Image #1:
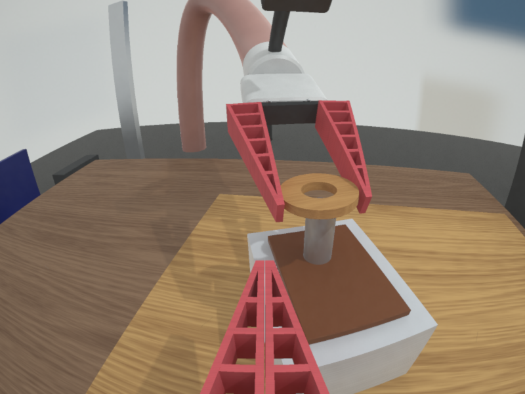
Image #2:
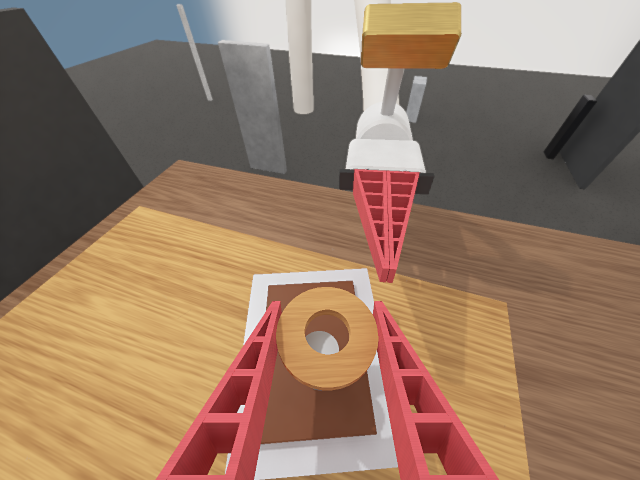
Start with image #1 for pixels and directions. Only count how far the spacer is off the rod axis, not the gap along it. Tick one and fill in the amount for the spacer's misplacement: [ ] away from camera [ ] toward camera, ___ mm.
Toward camera, 6.0 mm

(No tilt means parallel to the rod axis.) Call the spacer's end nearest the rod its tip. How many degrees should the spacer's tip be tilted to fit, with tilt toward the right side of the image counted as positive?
-2.1°

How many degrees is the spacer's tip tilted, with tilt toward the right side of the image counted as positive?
2.1°

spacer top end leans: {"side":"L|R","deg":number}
{"side":"L","deg":2.1}

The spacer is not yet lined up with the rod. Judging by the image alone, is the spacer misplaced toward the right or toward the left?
Toward the left

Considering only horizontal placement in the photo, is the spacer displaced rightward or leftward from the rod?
It's displaced leftward.
